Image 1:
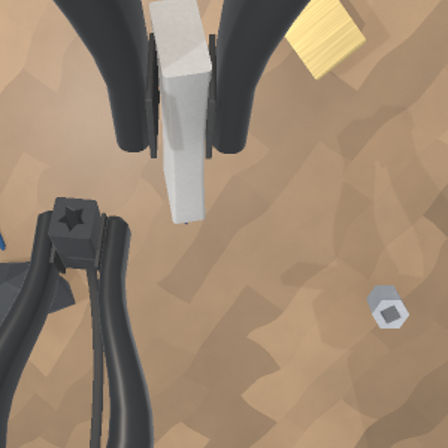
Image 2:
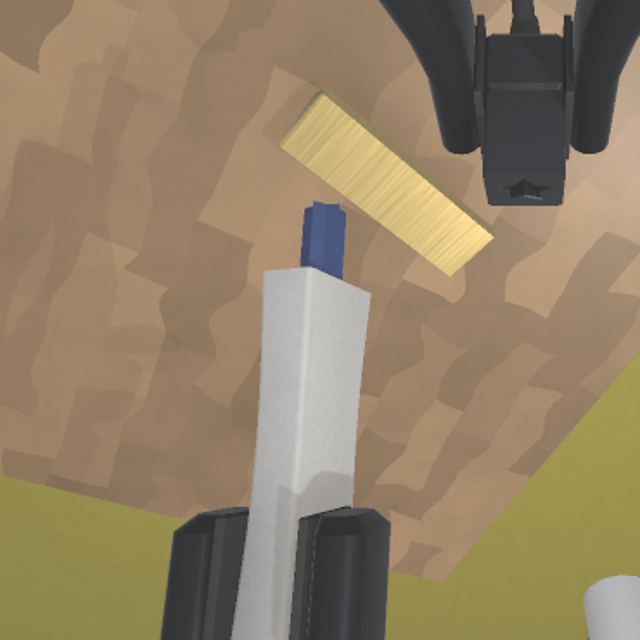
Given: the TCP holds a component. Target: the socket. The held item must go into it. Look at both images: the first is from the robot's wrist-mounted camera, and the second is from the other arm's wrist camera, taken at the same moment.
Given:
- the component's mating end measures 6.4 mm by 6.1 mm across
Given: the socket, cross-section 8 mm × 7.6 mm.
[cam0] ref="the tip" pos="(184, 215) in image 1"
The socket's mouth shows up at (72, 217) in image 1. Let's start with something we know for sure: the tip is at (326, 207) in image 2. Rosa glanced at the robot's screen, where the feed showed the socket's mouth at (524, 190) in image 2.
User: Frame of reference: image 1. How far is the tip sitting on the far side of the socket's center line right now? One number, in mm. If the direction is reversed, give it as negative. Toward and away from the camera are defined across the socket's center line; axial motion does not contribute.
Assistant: -7
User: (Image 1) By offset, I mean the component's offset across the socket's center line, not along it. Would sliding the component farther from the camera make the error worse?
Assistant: No
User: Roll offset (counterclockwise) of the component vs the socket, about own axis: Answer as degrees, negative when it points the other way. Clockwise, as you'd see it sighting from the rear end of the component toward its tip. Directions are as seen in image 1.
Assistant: +15.4
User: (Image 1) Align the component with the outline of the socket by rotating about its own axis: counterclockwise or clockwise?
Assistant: clockwise
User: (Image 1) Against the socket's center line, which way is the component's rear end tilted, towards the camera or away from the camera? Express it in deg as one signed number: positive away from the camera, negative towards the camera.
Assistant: -0.2
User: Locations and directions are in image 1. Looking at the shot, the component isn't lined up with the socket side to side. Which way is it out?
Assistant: Right
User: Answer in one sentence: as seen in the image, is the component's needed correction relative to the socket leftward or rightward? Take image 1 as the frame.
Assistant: Its needed correction is leftward.
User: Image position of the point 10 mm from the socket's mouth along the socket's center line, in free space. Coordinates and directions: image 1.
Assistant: (65, 199)
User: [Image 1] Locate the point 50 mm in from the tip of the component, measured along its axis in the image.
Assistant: (181, 94)
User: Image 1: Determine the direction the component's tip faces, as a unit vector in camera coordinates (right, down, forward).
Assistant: [0.02, 0.38, 0.92]
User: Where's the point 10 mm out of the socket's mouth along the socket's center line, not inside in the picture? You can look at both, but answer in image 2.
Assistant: (524, 252)
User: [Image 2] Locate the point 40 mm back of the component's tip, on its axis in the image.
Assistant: (307, 469)
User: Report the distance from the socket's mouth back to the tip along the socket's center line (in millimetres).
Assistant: 2 mm
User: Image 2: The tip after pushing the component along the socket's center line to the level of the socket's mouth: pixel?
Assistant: (326, 198)
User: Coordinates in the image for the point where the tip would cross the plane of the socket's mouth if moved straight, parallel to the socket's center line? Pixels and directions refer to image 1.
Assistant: (184, 218)
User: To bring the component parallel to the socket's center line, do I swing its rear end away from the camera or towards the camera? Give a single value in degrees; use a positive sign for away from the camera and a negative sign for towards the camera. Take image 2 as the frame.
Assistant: +0.5
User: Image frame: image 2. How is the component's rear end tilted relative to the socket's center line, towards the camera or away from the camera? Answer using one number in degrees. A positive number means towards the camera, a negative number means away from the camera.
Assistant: +0.5
